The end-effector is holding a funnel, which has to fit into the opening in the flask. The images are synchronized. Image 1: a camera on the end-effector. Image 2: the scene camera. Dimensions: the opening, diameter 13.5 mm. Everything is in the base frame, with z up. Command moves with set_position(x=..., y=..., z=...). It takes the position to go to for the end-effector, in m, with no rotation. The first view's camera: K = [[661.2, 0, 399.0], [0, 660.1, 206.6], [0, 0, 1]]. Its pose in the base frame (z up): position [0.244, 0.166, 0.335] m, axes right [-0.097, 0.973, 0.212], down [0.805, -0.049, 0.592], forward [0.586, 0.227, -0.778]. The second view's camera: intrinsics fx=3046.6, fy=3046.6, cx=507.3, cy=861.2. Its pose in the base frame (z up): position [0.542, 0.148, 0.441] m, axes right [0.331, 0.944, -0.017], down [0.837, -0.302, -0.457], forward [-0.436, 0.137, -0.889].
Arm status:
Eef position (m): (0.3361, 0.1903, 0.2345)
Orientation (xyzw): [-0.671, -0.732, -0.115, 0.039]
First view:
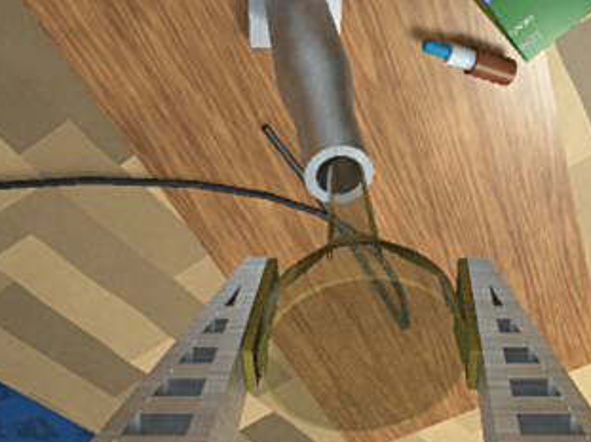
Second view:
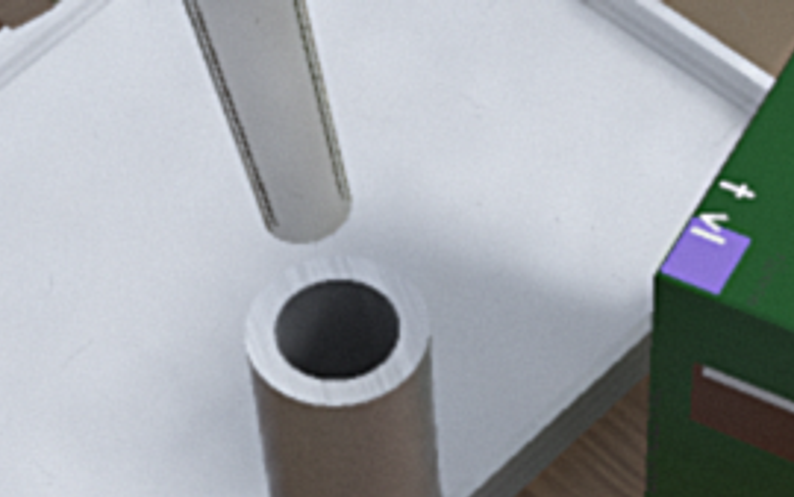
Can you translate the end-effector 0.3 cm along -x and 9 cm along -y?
set_position(x=0.3331, y=0.1003, z=0.2345)
